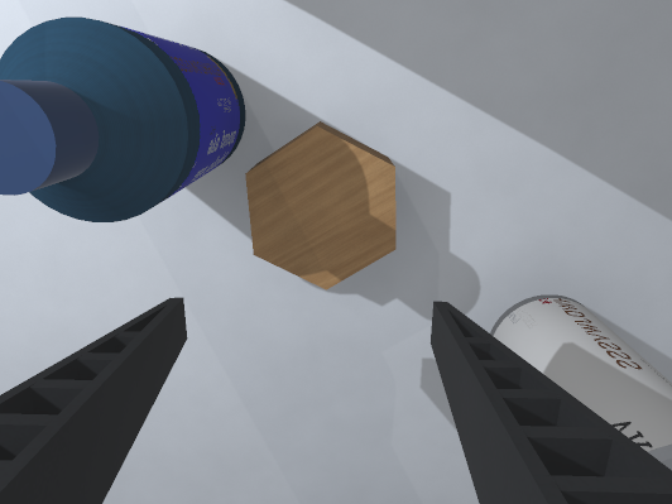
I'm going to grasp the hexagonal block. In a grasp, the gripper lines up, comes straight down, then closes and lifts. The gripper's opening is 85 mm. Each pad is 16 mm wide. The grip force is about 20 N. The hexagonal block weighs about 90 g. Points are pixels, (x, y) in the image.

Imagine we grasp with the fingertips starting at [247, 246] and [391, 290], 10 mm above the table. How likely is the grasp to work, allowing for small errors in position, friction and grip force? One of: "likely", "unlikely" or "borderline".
borderline
